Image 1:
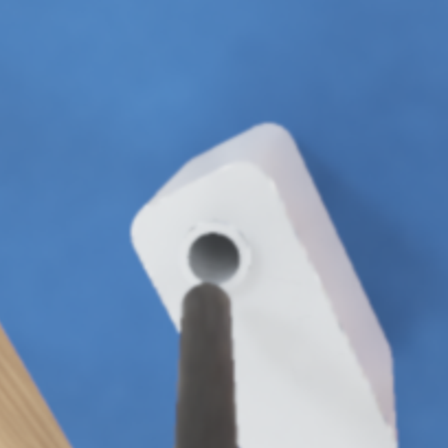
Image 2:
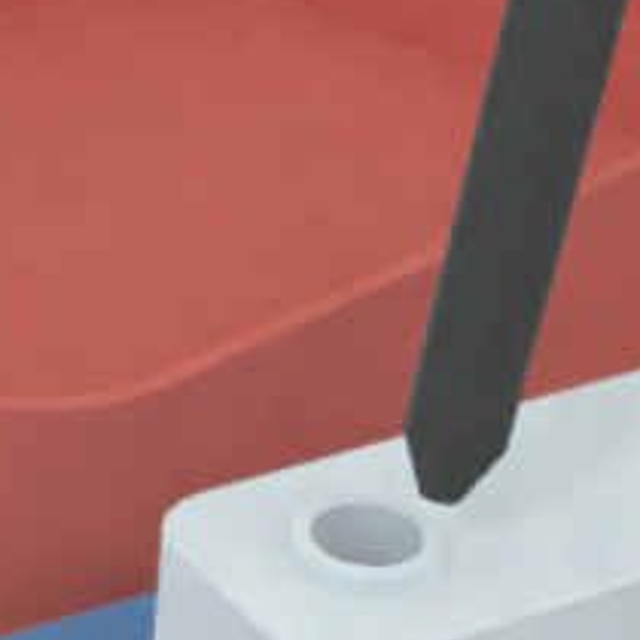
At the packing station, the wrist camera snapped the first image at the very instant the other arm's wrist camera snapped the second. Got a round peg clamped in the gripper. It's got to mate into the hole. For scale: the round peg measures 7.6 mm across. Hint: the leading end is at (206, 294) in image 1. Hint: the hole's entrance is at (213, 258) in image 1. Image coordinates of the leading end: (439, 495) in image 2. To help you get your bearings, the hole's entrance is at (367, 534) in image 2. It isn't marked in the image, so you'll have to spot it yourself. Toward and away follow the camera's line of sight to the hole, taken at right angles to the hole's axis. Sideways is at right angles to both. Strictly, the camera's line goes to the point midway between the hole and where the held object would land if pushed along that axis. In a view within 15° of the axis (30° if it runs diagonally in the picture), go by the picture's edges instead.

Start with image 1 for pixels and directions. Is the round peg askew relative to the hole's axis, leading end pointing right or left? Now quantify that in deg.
10 deg left

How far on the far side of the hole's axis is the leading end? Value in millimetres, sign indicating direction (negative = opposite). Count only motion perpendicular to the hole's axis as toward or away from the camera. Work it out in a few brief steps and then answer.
Image 1: leading end at (206, 294), hole at (213, 258)
Image 2: leading end at (439, 495), hole at (367, 534)
Let g be the gap along the axis, d the offset away from image 1's camera, and s the offset to the right in image 1
s ≈ 1.6 mm
In image 1 it looks 5.3 mm out along the axis: 0.27 g + 0.96 d - 0.02 s = 5.3
In image 2 it looks 3.4 mm out along the axis: 0.85 g - 0.14 d + 0.51 s = 3.4
Solving: g = 3.8 mm, d = 4.5 mm
So: +4.5

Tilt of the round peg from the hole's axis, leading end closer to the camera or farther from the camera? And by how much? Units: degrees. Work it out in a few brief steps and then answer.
Leading end at (206, 294)
30 mm back along its center line: (206, 383)
If it were straight, that would be at (174, 356)
The difference has a component of 10.0 px farther from the camera
At about 7.21 px/mm, that's 10.0 / 7.21 = 1.4 mm
Its rear end leans asin(1.4 / 30) = 3° that way, so its leading end points closer to the camera
So: 3 deg closer
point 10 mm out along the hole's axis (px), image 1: (204, 274)
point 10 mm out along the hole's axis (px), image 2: (384, 414)
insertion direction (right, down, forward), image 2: [-0.04, 0.75, 0.65]
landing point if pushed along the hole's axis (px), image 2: (432, 540)
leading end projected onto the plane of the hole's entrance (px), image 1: (209, 288)

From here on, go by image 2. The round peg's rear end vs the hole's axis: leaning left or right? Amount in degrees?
5 deg right

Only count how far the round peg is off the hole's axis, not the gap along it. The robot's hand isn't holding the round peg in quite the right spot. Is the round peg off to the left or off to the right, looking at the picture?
It's off to the right.

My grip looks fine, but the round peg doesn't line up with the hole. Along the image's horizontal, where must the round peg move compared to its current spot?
To the left of it.
